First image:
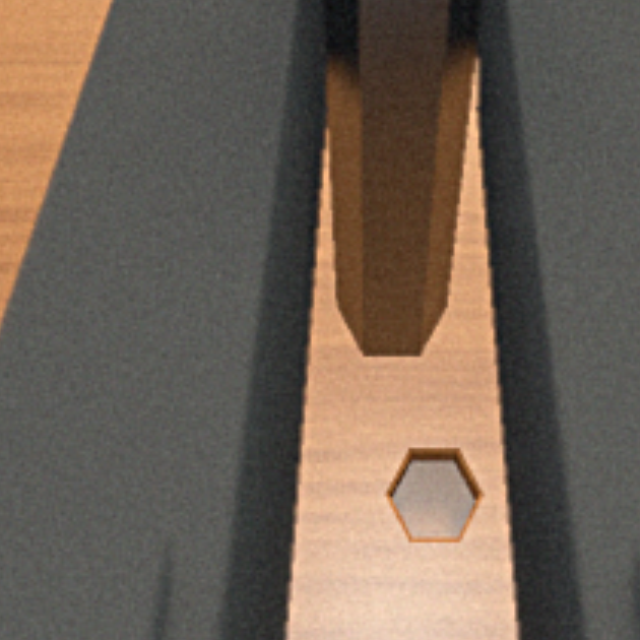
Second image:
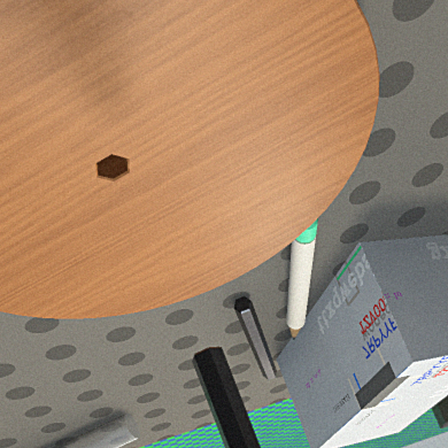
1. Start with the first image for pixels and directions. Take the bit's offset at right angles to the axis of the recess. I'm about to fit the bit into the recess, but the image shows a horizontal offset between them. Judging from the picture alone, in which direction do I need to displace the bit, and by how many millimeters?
Right, 3.4 mm.
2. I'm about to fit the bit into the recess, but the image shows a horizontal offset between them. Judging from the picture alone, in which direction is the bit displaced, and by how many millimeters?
Left, 3.4 mm.
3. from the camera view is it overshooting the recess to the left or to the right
to the left
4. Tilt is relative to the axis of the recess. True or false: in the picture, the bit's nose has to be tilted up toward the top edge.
True
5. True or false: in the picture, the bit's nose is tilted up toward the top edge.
False
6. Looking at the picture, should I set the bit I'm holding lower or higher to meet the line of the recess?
lower
